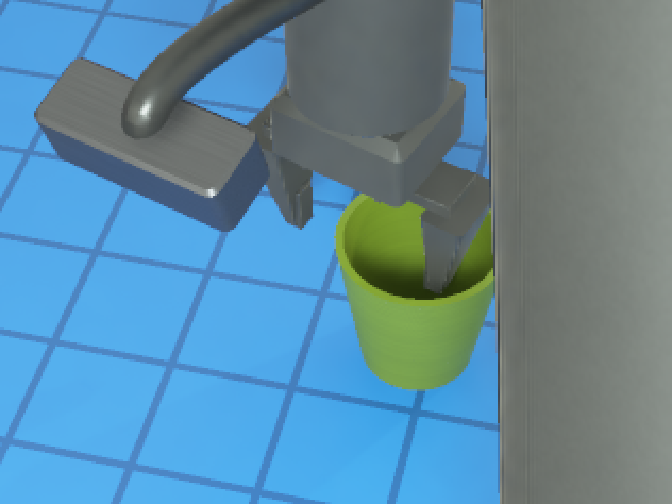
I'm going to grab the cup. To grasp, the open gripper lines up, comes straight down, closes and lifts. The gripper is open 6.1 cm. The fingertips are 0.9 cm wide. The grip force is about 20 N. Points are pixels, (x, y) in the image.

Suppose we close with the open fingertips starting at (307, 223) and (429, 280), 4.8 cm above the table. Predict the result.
It's held firmly, and lifts cleanly.
